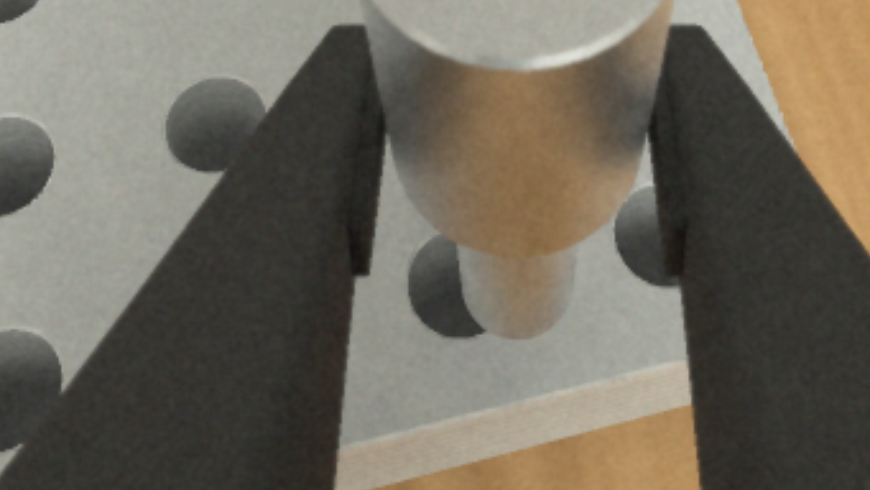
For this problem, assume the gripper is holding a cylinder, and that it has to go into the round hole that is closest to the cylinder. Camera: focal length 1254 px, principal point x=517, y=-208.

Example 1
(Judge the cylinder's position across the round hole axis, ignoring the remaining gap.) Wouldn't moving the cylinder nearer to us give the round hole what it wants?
No
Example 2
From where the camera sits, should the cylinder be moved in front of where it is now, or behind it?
behind
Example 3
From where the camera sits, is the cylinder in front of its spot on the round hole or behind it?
in front
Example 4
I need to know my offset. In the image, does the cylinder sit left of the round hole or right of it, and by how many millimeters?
Right of it, 6.8 mm
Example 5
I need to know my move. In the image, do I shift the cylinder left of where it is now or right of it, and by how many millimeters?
Left of it, 6.8 mm
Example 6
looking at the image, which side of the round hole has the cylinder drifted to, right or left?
right
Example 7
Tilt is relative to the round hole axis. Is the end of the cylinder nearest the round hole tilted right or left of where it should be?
right
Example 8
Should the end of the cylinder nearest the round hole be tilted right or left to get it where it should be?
left
